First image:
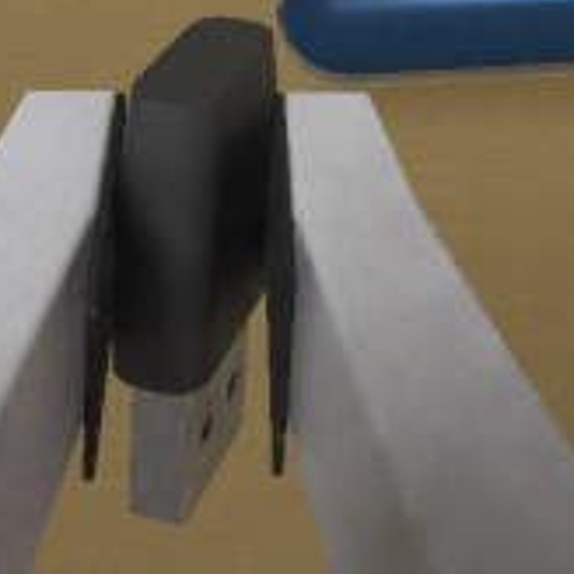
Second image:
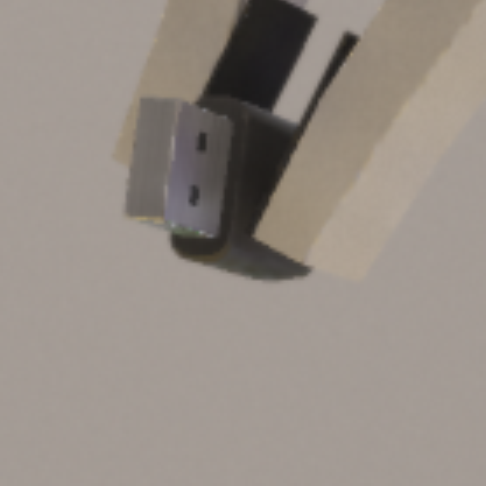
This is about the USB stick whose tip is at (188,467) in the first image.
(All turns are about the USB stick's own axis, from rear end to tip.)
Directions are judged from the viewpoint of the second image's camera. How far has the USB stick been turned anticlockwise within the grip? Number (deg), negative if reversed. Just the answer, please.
20.8
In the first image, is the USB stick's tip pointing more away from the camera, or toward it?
away
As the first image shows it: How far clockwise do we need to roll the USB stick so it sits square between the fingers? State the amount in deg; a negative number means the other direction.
-20.8
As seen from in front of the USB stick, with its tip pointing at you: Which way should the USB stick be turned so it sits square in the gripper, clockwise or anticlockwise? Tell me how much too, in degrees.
clockwise, 20.8°
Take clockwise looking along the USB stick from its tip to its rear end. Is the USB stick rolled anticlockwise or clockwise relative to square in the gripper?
anticlockwise
